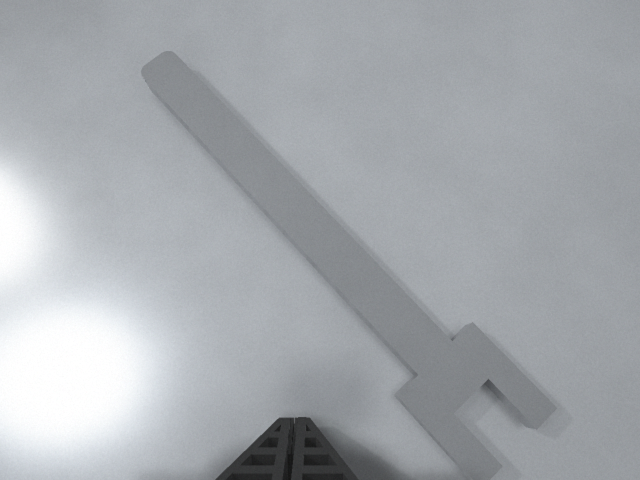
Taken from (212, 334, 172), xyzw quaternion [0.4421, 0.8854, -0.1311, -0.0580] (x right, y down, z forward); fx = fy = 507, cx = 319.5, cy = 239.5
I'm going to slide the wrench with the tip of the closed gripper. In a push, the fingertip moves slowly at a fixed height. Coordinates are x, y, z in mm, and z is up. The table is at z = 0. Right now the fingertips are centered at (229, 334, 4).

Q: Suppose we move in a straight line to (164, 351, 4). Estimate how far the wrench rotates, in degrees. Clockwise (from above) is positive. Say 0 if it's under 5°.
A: -20
